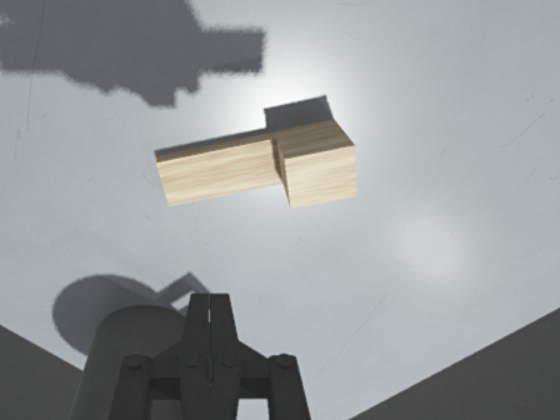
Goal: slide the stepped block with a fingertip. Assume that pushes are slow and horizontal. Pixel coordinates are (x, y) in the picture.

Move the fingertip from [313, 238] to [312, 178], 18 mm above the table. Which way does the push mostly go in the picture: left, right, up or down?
up

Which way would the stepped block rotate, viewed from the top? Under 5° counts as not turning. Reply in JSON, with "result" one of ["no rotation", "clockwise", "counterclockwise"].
{"result": "counterclockwise"}
